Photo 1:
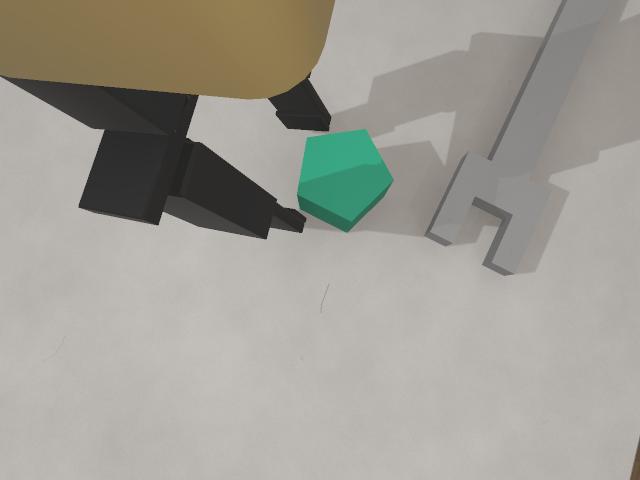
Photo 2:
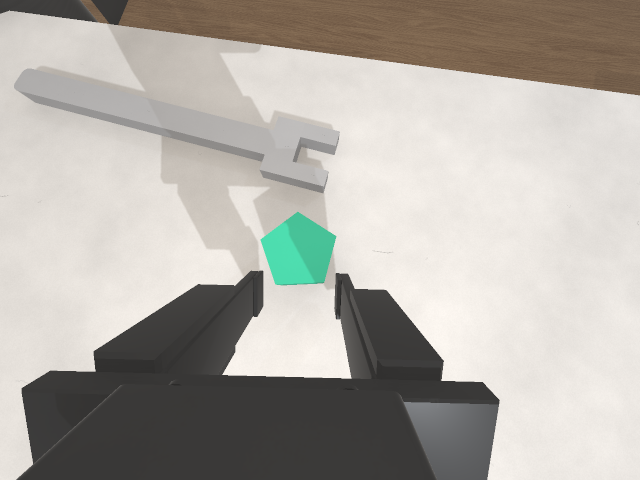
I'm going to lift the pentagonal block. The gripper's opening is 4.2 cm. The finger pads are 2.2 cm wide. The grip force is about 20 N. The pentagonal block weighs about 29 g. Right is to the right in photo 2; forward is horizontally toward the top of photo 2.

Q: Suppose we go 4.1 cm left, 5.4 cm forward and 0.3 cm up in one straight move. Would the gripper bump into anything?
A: Yes
